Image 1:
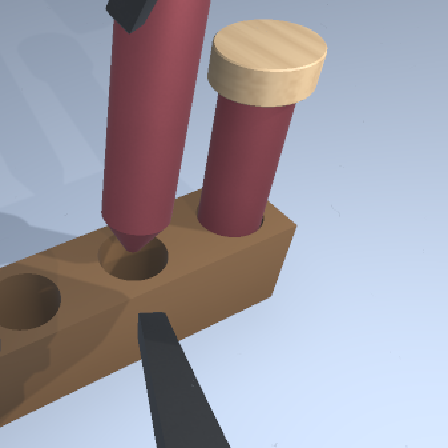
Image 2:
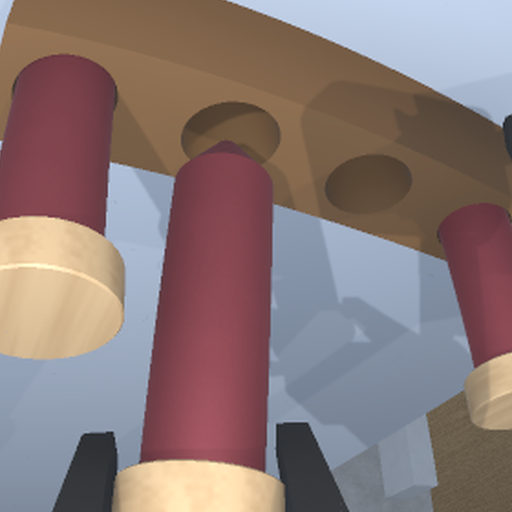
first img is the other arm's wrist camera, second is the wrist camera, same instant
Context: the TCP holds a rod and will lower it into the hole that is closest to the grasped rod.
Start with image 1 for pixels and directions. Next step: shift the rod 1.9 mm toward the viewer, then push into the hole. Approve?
No. Tilt the rod's tail end 3° to the left and 6° toward the viewer, pivoting on its tip. Then make that move, and slide it straight in.
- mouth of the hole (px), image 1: (133, 255)
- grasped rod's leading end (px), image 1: (132, 247)
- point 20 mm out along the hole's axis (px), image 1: (134, 216)
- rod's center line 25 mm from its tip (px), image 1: (138, 193)
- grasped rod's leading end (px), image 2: (226, 148)
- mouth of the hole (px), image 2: (231, 139)
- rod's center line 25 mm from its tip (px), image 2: (221, 211)
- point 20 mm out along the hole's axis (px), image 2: (235, 188)
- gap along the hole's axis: 2.4 mm
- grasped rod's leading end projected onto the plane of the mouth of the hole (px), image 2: (226, 142)
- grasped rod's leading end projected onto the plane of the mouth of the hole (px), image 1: (132, 251)
